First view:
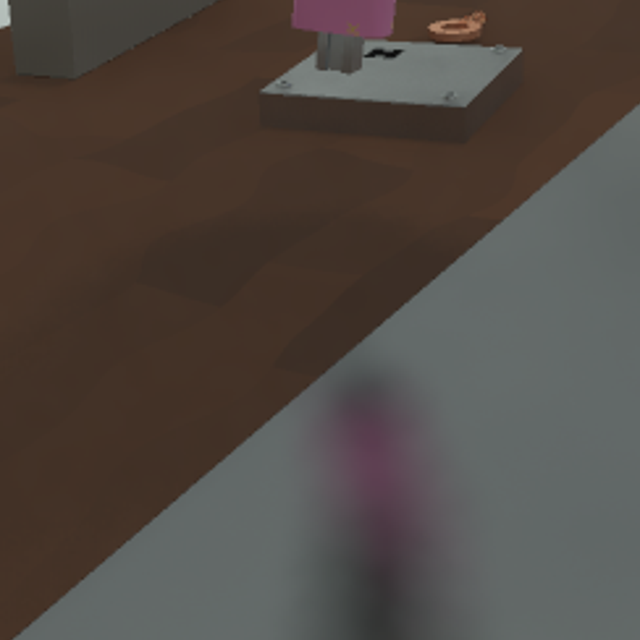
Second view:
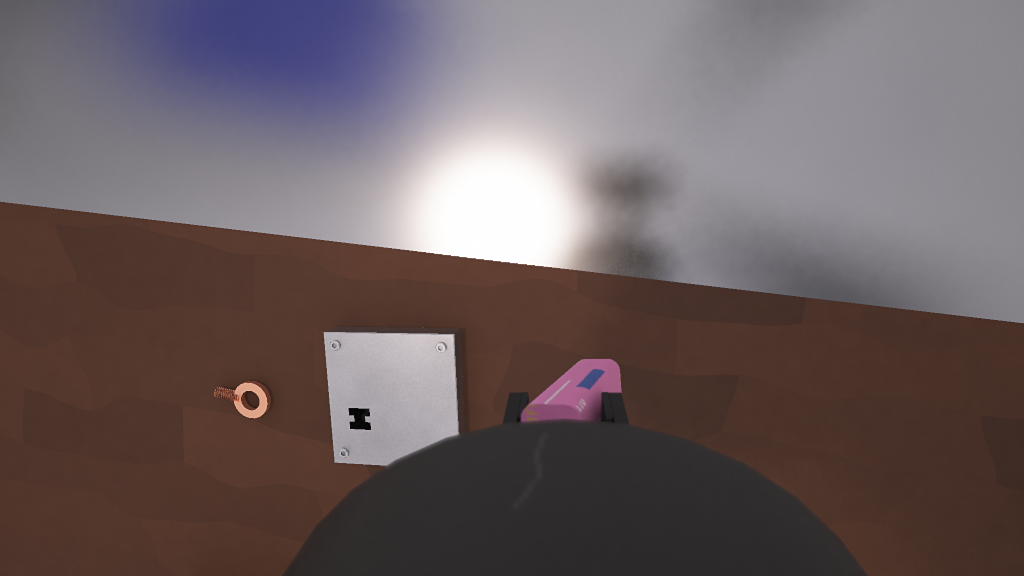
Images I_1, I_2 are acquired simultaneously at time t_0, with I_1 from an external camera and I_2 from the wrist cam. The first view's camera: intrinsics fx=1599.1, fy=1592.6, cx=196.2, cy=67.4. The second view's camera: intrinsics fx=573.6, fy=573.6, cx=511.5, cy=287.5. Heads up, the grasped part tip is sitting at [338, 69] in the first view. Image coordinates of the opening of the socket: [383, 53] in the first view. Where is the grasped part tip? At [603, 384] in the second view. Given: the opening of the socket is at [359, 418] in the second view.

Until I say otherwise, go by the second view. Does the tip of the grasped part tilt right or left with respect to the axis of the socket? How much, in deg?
Right, 10°

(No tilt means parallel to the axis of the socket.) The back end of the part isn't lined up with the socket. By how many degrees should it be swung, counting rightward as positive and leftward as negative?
+10°

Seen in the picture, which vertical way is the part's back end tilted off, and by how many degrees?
Up, 5°

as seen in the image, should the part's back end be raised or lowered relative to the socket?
it should be lowered.

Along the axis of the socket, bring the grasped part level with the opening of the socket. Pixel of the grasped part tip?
[605, 361]

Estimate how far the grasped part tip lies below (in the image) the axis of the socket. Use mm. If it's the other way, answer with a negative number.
-31

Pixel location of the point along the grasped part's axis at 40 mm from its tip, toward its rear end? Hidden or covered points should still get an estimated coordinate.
[576, 418]

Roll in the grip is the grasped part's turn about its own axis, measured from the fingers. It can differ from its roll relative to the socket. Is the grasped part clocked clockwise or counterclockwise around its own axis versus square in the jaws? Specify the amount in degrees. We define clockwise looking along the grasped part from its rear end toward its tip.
Counterclockwise, 3°

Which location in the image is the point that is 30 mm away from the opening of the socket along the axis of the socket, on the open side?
[325, 449]

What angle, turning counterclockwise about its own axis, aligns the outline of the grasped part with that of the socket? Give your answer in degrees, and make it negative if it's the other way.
-4

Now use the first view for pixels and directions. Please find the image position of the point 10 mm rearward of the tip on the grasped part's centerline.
[342, 26]

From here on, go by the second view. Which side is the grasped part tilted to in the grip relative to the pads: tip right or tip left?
Right

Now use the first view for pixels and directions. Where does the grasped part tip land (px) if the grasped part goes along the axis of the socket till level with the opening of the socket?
[344, 180]

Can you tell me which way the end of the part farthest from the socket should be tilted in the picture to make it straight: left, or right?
Left

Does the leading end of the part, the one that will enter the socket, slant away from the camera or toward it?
toward

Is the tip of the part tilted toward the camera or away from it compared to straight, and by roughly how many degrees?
Toward the camera, 7°
